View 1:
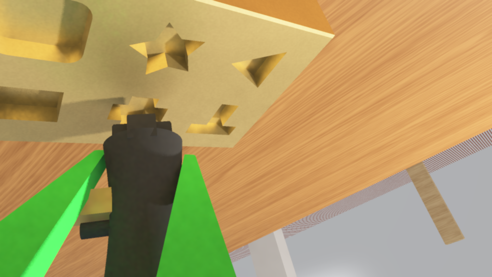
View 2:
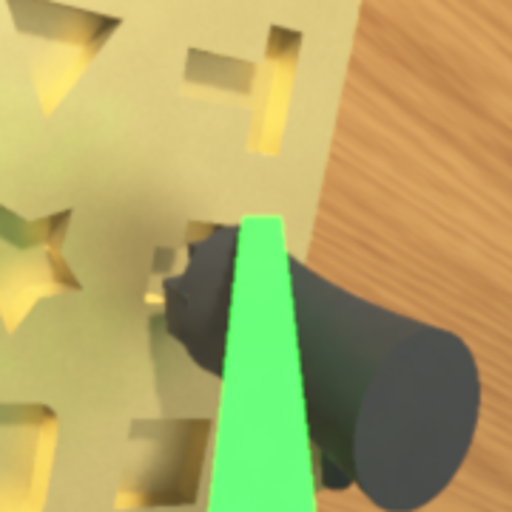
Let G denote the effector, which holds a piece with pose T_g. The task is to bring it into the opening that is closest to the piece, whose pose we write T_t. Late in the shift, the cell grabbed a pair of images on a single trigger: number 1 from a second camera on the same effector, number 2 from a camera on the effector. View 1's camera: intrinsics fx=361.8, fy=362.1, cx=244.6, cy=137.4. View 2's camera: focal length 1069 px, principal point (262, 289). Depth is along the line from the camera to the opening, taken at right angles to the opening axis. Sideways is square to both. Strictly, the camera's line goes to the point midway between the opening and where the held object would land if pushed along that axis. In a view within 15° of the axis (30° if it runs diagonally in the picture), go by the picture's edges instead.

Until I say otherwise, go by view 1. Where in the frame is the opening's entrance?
(138, 114)

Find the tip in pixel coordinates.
(142, 129)

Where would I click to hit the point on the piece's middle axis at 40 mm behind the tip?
(149, 246)

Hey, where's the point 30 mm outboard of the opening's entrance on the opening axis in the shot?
(150, 191)

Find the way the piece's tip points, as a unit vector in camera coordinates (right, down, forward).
[-0.19, -0.84, 0.51]

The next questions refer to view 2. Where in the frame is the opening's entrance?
(200, 278)

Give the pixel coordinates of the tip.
(214, 289)

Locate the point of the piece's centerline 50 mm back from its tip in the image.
(416, 421)

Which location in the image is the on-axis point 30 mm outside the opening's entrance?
(306, 327)

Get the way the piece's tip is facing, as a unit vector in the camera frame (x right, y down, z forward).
[-0.53, -0.32, 0.78]

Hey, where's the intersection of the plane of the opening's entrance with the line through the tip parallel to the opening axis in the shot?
(189, 277)

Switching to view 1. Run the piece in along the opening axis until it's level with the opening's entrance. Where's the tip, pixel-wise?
(139, 110)

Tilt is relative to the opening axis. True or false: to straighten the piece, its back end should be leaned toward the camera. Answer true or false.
false

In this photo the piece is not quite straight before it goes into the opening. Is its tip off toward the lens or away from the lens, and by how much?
Away from the lens, 2°

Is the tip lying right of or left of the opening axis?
right

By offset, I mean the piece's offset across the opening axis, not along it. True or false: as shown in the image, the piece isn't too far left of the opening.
True

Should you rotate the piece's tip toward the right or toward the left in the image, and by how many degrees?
Toward the left, 4°

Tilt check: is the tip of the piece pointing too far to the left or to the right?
right

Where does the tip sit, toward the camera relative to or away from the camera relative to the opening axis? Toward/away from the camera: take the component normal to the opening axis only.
toward

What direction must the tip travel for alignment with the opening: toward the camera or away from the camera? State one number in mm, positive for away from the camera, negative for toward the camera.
2.1

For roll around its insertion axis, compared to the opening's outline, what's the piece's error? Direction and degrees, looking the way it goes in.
Counterclockwise 20°

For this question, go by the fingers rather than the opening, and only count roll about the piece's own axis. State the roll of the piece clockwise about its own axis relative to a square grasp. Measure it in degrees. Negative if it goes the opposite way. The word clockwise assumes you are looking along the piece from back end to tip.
4
